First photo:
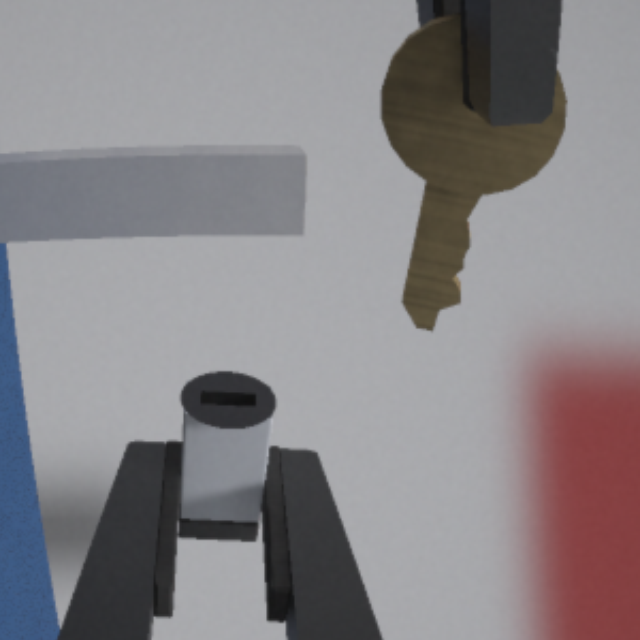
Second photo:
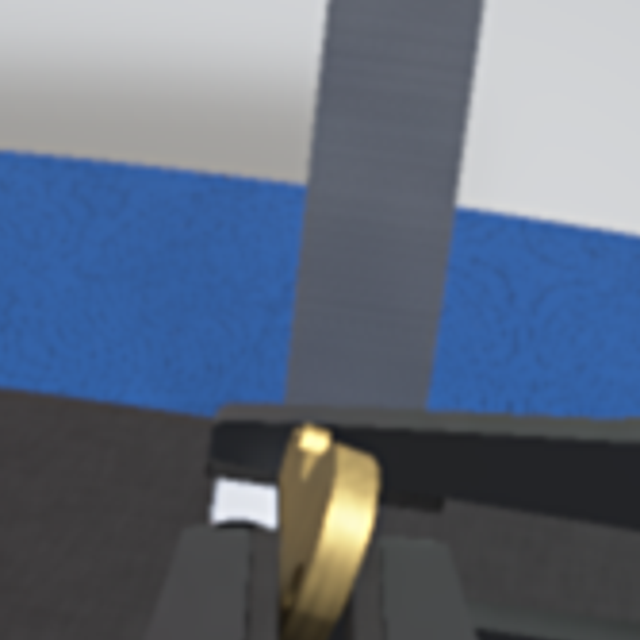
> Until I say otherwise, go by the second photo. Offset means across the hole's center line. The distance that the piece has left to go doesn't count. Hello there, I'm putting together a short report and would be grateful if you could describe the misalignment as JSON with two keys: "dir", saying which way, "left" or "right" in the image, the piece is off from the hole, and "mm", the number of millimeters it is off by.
{"dir": "right", "mm": 6.7}
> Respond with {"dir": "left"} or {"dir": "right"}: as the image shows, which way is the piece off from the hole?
{"dir": "right"}
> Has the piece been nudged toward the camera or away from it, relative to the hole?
Toward it
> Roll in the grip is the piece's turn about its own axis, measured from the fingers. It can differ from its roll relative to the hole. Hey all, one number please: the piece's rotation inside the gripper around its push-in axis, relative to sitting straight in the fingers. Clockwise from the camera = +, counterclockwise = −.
18.6°
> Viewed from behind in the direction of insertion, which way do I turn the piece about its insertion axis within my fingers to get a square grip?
Anticlockwise
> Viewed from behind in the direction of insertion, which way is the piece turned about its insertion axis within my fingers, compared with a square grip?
Clockwise
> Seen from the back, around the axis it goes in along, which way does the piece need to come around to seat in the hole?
Counterclockwise
